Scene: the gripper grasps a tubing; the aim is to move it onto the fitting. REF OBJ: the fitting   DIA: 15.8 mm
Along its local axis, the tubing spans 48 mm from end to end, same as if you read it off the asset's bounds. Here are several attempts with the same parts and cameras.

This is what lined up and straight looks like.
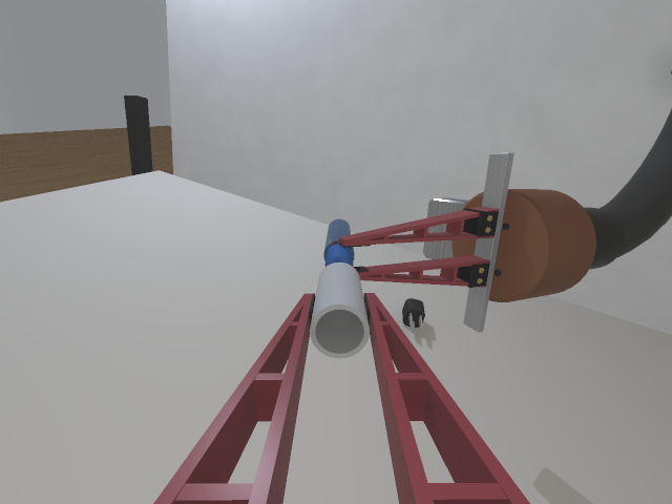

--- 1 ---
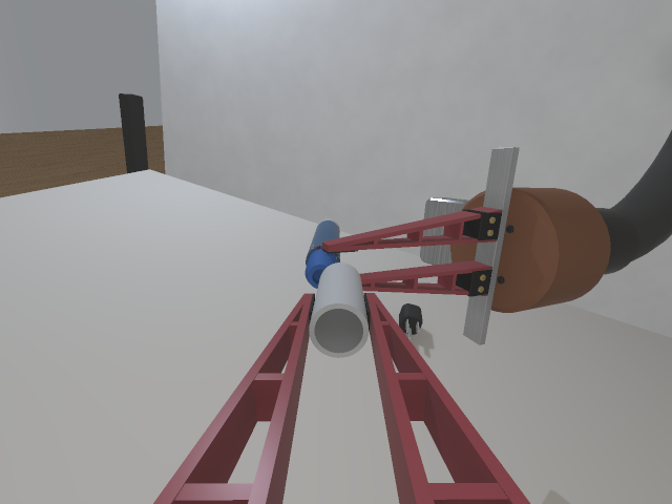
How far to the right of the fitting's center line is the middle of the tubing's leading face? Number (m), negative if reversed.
0.0096
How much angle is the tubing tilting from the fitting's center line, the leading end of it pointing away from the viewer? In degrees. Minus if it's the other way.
1
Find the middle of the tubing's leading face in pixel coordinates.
[340, 282]
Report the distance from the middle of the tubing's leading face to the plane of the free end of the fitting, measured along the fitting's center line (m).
0.0003 m

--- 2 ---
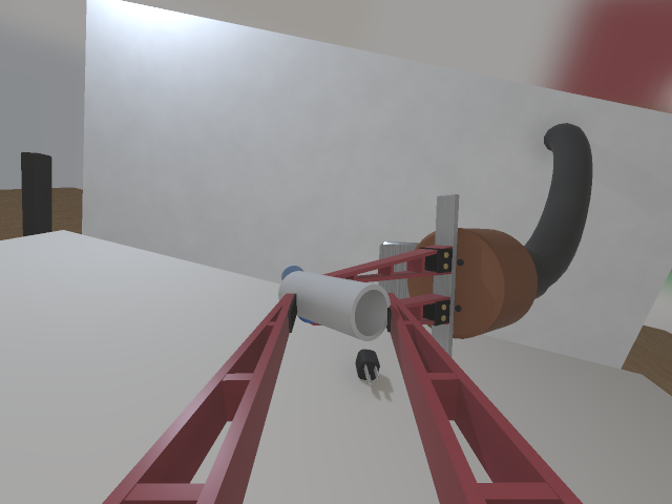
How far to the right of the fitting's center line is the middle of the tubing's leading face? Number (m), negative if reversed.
-0.0080
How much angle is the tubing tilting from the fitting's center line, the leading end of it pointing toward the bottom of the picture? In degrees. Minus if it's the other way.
0
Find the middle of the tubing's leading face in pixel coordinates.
[297, 292]
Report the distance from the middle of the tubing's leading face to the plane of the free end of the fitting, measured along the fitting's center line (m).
0.0045 m

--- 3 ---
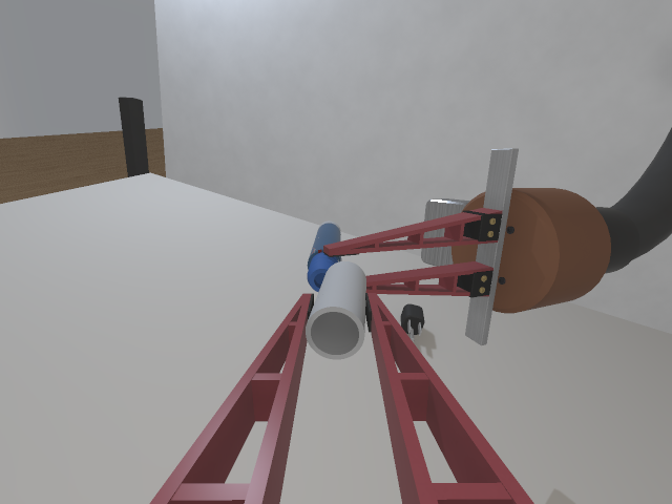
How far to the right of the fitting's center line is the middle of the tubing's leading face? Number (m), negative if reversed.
0.0109
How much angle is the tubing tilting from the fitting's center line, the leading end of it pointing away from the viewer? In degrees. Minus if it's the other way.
-2
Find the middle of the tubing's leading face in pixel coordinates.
[345, 280]
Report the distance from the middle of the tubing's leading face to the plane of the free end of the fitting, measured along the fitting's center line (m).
0.0011 m

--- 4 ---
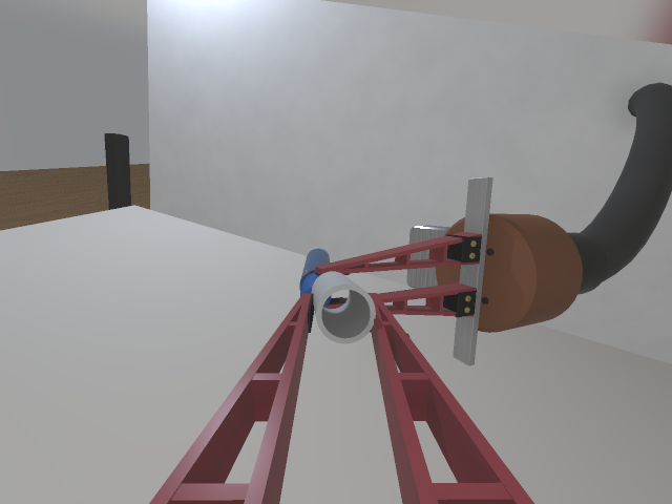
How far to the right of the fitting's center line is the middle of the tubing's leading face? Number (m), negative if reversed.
0.0082
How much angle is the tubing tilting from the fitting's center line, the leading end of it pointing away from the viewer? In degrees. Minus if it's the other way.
7
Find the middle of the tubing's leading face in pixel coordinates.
[332, 292]
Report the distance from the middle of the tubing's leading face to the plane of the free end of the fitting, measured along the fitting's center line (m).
0.0043 m

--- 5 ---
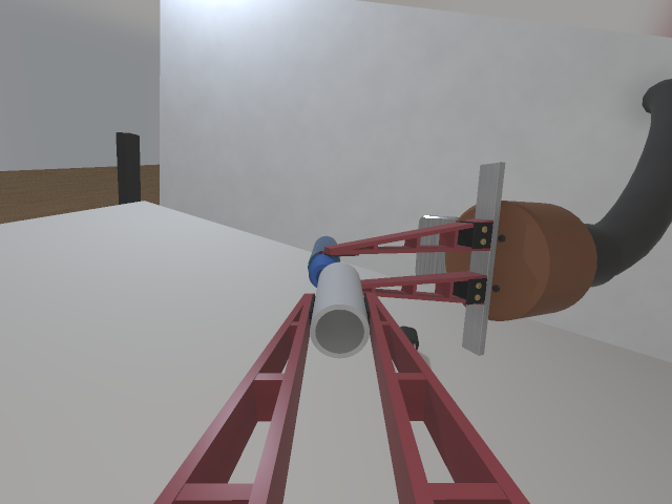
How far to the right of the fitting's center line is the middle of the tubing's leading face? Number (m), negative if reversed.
0.0072
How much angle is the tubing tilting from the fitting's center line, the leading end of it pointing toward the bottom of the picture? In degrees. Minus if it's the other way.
-6
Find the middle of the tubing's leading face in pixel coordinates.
[339, 282]
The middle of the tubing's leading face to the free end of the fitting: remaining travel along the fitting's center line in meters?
Unclear when looking along the axis: about 0.0000 to 0.0160 m. A side view would help.

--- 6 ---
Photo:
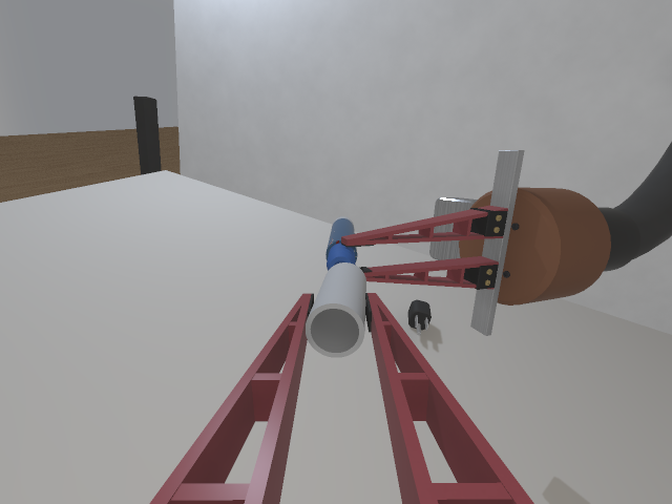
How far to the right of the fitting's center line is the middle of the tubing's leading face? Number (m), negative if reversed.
0.0025
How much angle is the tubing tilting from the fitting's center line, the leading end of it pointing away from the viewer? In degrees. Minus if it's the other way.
0
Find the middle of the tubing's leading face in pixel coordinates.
[345, 282]
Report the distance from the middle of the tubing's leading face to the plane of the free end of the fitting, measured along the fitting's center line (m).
0.0172 m

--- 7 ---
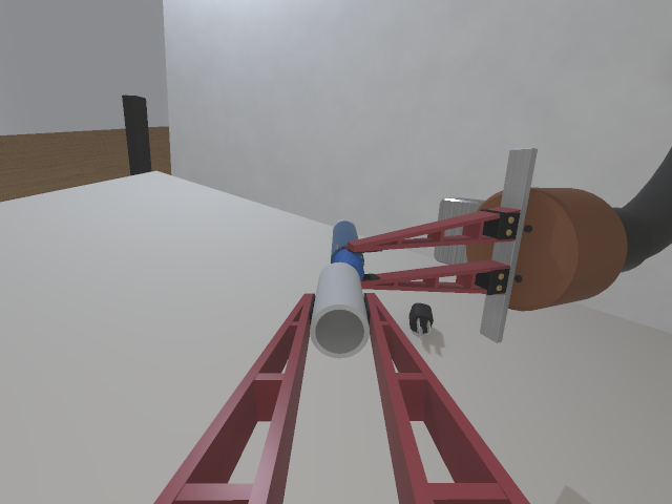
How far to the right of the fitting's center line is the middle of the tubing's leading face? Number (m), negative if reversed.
-0.0046
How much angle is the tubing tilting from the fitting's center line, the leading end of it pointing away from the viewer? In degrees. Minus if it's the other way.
0
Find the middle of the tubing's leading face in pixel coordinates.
[339, 282]
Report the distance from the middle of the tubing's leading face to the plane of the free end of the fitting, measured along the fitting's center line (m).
0.0039 m
